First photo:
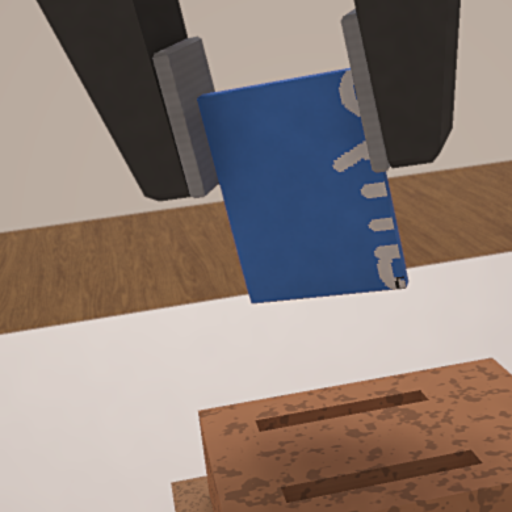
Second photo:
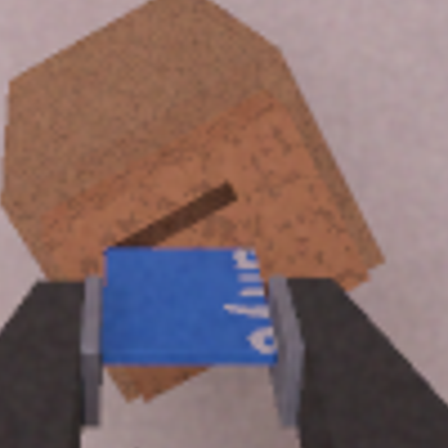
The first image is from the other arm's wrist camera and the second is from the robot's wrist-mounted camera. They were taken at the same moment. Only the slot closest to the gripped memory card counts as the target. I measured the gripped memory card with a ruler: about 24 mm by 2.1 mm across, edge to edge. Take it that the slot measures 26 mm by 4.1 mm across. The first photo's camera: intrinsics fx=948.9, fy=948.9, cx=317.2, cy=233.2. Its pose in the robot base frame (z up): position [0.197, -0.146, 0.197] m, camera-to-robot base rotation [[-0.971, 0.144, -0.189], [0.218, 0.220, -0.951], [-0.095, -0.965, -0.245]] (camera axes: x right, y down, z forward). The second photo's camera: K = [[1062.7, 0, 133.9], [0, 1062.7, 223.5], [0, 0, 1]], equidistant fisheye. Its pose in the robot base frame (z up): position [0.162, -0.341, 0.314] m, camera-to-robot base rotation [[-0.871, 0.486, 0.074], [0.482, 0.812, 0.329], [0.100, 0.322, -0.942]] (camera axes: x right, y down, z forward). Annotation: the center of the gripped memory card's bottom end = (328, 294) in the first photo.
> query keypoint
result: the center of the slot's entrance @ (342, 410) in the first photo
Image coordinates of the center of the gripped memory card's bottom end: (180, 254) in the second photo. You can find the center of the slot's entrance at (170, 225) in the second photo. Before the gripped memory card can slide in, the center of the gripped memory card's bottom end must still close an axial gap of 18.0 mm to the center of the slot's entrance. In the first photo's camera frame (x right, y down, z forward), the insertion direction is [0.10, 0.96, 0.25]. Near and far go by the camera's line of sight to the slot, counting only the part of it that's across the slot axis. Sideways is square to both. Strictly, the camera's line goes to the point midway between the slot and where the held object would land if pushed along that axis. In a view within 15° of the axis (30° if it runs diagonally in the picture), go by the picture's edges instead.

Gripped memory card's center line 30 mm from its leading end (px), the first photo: (281, 95)
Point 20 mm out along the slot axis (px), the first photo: (330, 283)
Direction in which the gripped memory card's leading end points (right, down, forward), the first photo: [0.22, 0.93, 0.31]
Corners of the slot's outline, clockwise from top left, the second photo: (101, 251), (228, 180), (239, 199), (112, 269)
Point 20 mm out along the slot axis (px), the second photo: (186, 265)
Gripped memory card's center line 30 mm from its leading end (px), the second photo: (188, 351)
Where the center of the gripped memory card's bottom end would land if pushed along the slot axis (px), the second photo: (166, 219)
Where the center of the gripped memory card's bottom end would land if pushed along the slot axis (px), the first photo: (339, 406)

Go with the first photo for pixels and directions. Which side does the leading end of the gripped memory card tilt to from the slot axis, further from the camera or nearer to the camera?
Further

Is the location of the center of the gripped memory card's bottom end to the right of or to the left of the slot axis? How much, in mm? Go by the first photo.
0 mm

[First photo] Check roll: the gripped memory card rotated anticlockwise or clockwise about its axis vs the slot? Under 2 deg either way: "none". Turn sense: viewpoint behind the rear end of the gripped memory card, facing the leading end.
Clockwise

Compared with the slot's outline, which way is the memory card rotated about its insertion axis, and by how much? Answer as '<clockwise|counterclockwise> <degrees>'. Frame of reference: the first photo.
clockwise 29

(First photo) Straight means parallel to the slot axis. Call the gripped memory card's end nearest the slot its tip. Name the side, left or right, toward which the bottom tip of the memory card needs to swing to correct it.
left

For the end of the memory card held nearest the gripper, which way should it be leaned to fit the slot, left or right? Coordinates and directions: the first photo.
right

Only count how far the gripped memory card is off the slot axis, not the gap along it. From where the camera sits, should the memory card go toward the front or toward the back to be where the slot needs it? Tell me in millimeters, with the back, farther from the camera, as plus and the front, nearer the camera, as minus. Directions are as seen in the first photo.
-1 mm

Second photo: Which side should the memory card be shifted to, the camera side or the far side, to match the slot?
The far side, 1 mm.

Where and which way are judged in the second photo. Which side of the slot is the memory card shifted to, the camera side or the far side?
The camera side, 1 mm.
